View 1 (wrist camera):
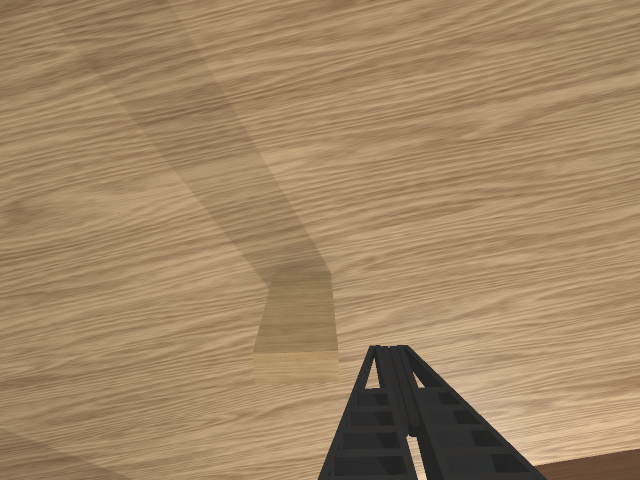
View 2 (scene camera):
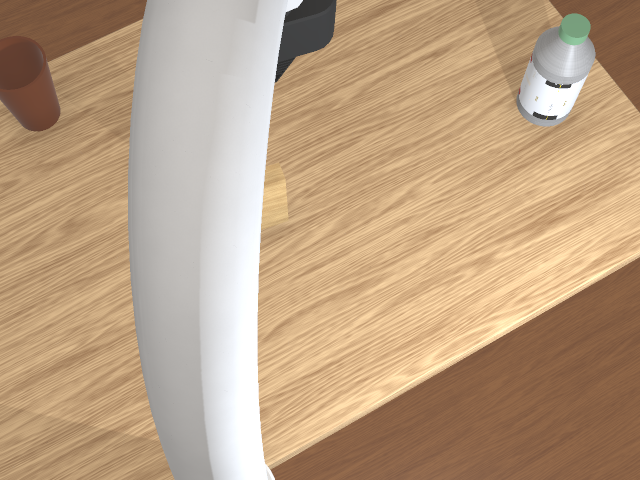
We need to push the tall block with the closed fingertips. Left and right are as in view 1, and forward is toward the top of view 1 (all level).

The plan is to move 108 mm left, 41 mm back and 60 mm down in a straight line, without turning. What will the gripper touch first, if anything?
Nothing
